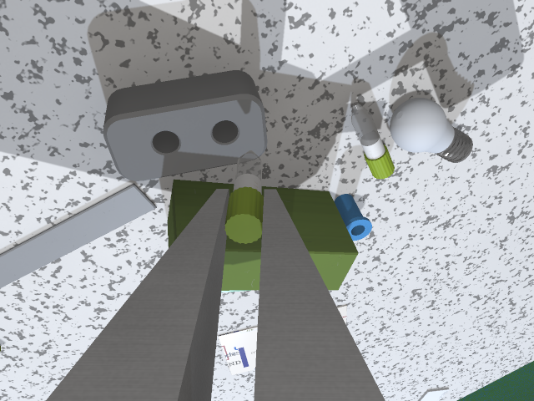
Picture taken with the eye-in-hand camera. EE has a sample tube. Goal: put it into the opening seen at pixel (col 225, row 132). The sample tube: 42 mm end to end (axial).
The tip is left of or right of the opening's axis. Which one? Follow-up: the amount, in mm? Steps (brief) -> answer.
Tip at (250, 152), opening at (225, 132)
Gap along the axis ≈ 8.6 mm
Pushed straight in, it lands at (246, 139)
Its miss has a component of 18.9 px right
Scale that way ≈ 2.75 px/mm
Offset = 18.9 / 2.75 = 6.9 mm
Final answer: Right, 6.9 mm

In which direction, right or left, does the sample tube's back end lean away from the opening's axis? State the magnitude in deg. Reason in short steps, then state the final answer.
Tip at (250, 152)
30 mm back along its center line: (246, 203)
If it were straight, that would be at (267, 209)
The difference has a component of 19.1 px left
At about 3.35 px/mm, that's 19.1 / 3.35 = 5.7 mm
Its back end leans asin(5.7 / 30) = 11° that way, so its tip points right
Final answer: Left, 11°

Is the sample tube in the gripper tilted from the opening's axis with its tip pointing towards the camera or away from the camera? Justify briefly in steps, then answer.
Tip at (250, 152)
30 mm back along its center line: (246, 203)
If it were straight, that would be at (267, 209)
The difference has a component of 9.2 px towards the camera
At about 2.45 px/mm, that's 9.2 / 2.45 = 3.8 mm
Its back end leans asin(3.8 / 30) = 7° that way, so its tip points away from the camera
Final answer: Away

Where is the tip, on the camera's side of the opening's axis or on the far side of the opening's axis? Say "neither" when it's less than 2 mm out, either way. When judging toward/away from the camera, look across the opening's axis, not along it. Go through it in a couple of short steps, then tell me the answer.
Tip at (250, 152), opening at (225, 132)
Gap along the axis ≈ 8.6 mm
Pushed straight in, it lands at (246, 139)
Its miss has a component of 12.3 px away from the camera
Scale that way ≈ 2.33 px/mm
Offset = 12.3 / 2.33 = 5.3 mm
Final answer: Far side
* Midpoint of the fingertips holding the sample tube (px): (246, 195)
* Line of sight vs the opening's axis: 33°
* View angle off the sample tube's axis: 30°
